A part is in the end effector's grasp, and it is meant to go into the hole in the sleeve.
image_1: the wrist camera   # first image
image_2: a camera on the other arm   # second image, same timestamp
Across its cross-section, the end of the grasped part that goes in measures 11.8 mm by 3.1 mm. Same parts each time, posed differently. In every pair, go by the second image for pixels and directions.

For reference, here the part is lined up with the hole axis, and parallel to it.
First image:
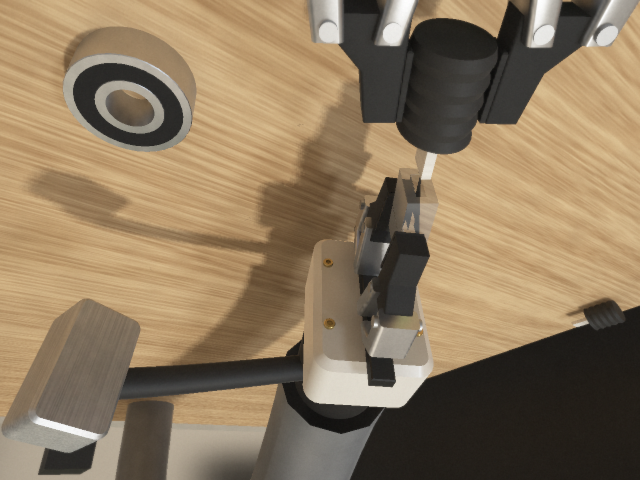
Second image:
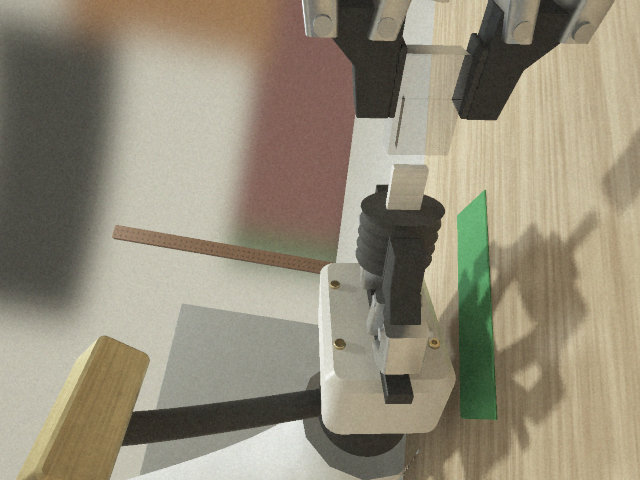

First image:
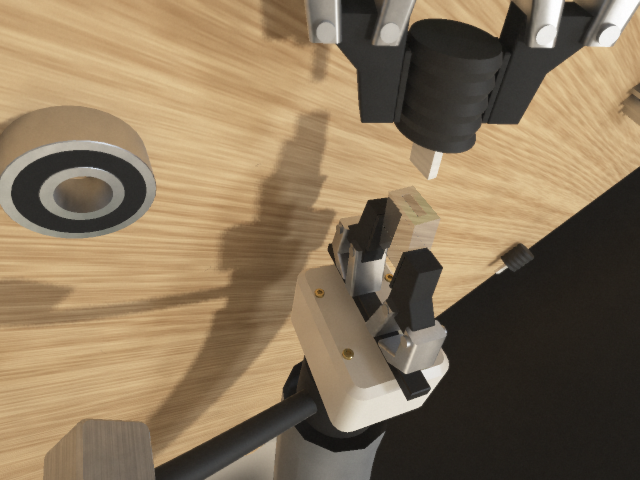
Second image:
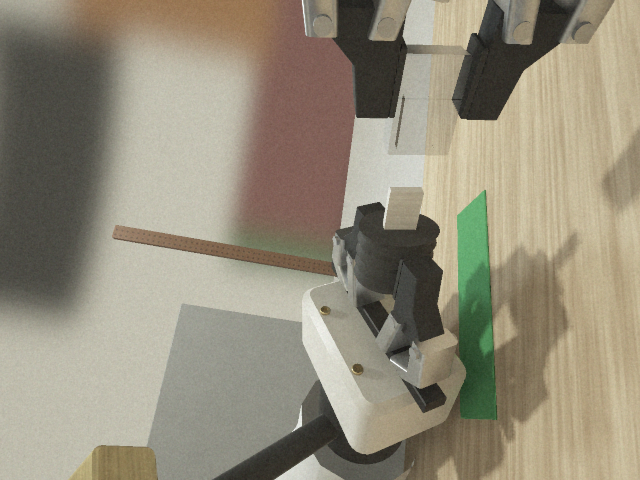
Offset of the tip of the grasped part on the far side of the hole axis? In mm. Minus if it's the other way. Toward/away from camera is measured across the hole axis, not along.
0.0
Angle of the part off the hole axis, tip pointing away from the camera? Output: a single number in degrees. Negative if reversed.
0
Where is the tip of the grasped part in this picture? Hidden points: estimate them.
(406, 189)
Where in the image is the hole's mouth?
(414, 147)
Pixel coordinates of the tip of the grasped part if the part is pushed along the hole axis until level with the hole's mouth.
(414, 147)

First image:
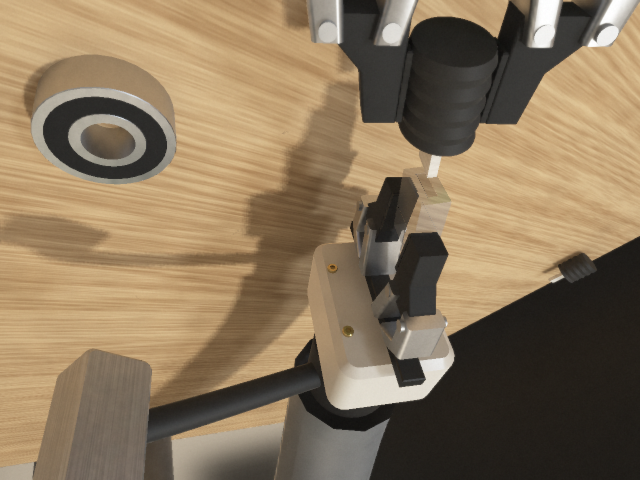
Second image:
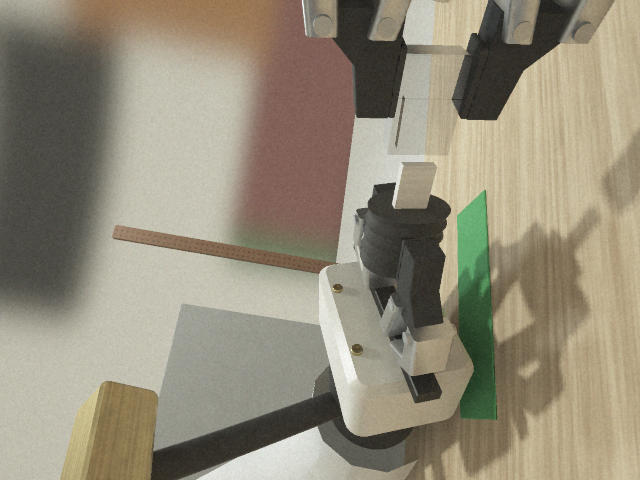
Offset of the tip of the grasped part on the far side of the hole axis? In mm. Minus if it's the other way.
0.8
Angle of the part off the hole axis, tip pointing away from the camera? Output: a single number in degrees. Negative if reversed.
3
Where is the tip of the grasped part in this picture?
(418, 164)
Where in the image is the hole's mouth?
(414, 147)
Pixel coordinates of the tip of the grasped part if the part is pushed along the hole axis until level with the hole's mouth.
(422, 147)

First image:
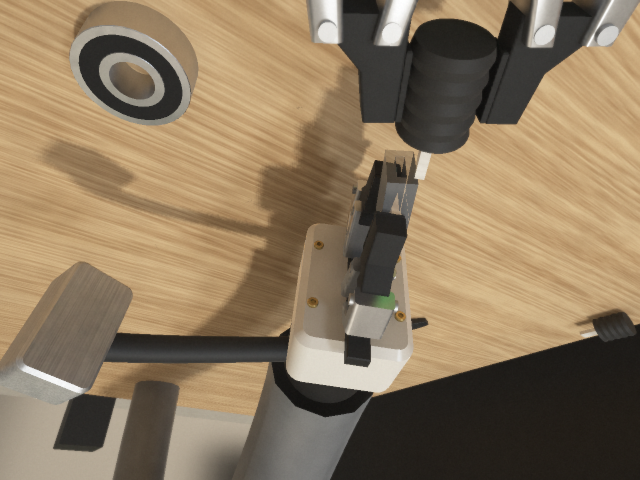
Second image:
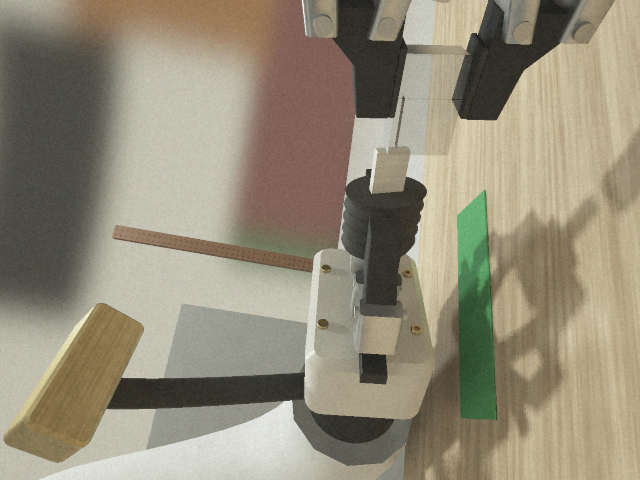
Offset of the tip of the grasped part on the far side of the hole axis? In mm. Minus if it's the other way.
3.9
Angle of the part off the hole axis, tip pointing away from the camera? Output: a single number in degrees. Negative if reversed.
-1
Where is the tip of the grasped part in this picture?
(392, 149)
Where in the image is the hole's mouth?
(414, 147)
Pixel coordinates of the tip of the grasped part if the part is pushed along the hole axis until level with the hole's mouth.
(394, 139)

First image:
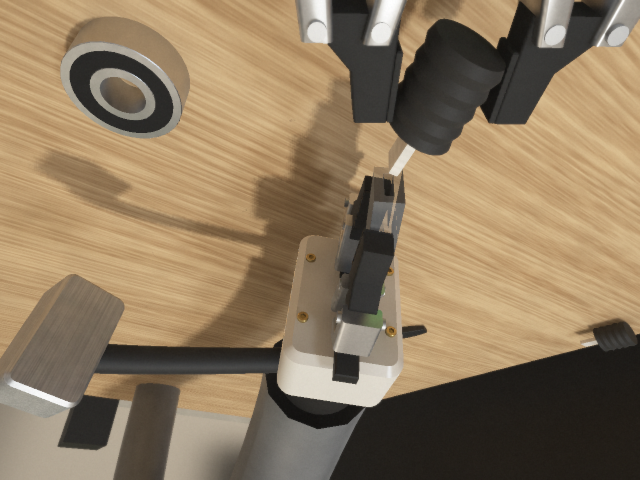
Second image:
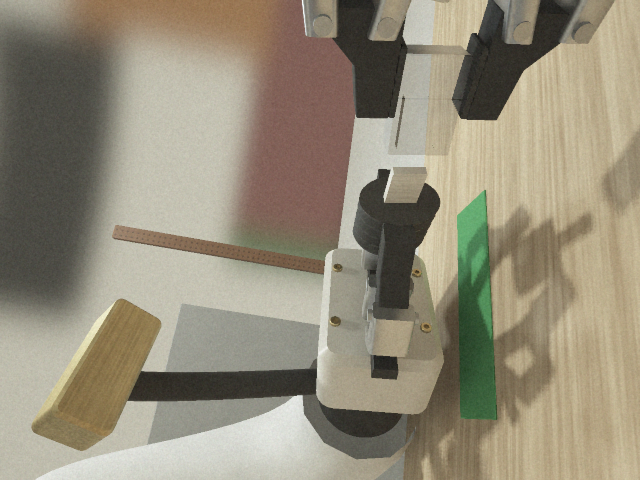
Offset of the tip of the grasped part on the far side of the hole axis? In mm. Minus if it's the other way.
0.0
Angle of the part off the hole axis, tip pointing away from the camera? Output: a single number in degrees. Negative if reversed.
-20
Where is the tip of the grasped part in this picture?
(409, 170)
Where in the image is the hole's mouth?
(414, 147)
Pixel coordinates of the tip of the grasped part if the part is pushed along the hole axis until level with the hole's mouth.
(414, 147)
